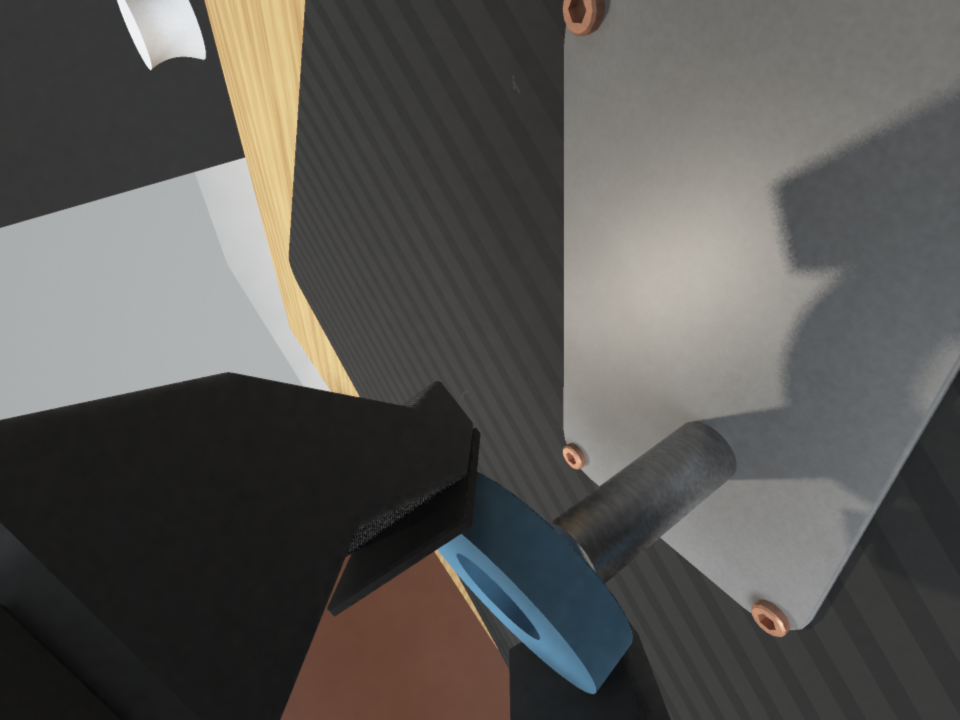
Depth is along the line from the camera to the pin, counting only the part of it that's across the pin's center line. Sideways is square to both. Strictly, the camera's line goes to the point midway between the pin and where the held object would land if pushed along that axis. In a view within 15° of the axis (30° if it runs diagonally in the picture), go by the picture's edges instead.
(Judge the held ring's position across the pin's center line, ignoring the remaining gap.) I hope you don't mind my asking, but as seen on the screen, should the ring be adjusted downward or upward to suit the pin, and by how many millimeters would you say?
Downward, 4 mm
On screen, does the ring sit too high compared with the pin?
Yes
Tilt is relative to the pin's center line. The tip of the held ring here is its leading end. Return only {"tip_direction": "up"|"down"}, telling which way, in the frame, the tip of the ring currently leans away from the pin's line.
{"tip_direction": "up"}
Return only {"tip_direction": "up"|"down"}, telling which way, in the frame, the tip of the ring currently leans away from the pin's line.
{"tip_direction": "up"}
